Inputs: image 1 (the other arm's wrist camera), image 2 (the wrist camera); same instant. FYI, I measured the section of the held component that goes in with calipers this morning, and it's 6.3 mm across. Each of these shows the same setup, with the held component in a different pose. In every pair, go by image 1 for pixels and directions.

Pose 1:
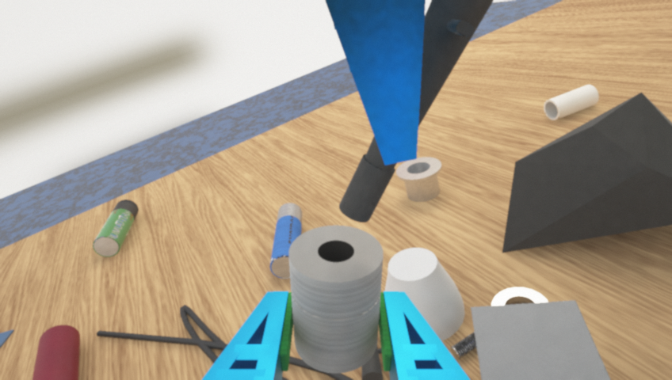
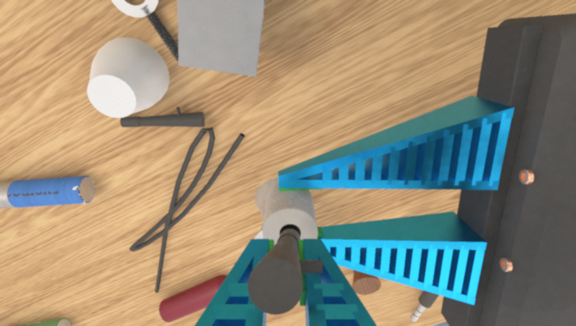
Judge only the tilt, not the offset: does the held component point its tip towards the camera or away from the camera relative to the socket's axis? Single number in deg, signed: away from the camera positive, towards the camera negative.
-3.9
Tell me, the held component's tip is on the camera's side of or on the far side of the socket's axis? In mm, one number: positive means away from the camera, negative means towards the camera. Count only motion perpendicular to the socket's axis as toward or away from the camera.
0.2
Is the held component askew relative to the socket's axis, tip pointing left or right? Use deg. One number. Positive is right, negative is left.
-23.1
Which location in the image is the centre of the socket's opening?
(335, 250)
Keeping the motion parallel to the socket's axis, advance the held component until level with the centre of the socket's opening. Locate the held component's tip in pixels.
(353, 250)

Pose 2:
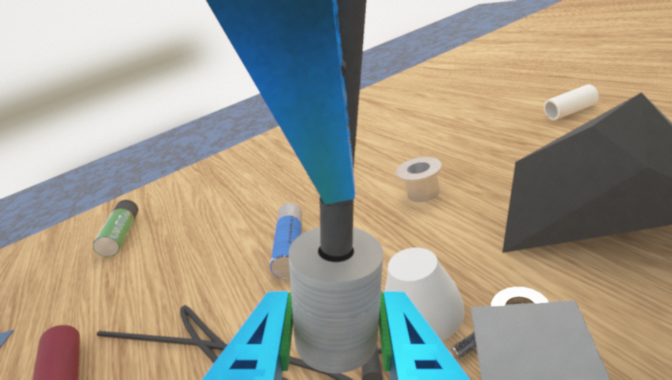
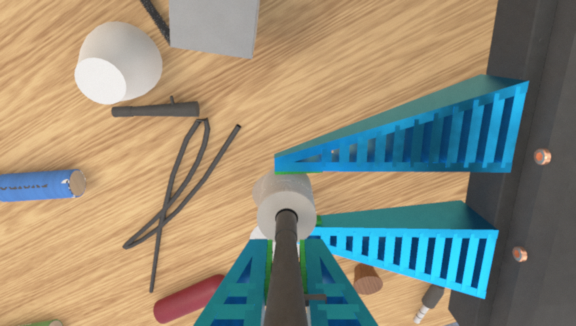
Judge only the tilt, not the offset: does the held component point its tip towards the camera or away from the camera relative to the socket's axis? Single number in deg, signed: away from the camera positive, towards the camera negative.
-0.1
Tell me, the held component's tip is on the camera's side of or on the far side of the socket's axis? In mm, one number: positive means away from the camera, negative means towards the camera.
0.1
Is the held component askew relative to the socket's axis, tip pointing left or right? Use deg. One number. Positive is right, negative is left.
0.0
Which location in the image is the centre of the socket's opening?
(335, 250)
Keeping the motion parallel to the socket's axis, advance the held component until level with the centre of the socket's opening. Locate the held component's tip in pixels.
(336, 250)

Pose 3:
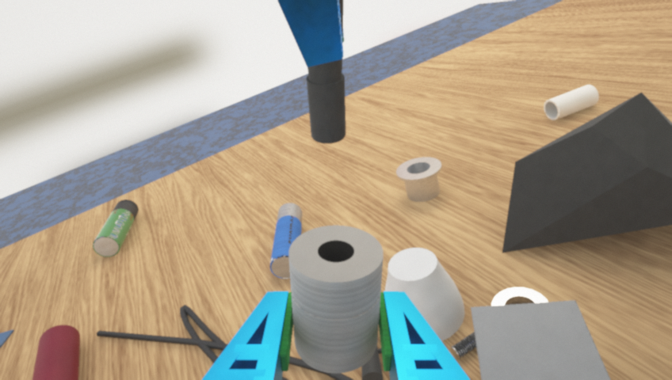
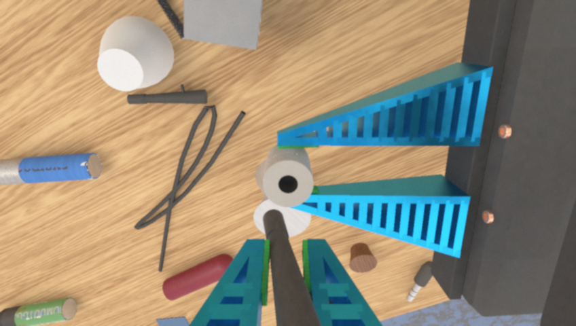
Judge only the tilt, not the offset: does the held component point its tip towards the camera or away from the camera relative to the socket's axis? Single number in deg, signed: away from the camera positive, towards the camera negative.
9.0
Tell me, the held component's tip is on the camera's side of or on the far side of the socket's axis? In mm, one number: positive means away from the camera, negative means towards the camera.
4.7
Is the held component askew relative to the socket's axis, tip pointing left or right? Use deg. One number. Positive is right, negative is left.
2.2
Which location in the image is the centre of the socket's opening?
(335, 250)
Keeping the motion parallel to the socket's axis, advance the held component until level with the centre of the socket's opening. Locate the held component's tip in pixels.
(329, 237)

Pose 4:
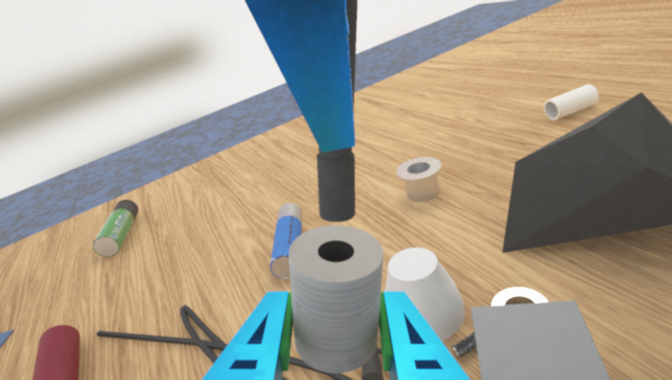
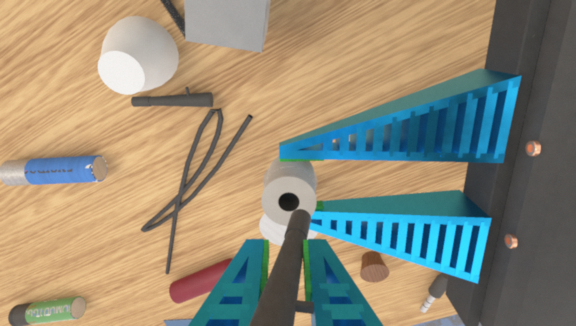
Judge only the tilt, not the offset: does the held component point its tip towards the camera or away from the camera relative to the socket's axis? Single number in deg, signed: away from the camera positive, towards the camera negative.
-7.4
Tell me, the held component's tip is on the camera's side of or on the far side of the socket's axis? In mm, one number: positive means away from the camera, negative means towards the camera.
-4.1
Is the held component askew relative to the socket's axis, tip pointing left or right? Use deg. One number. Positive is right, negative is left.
1.6
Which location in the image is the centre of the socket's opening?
(335, 250)
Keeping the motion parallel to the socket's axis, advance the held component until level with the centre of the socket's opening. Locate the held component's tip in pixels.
(337, 264)
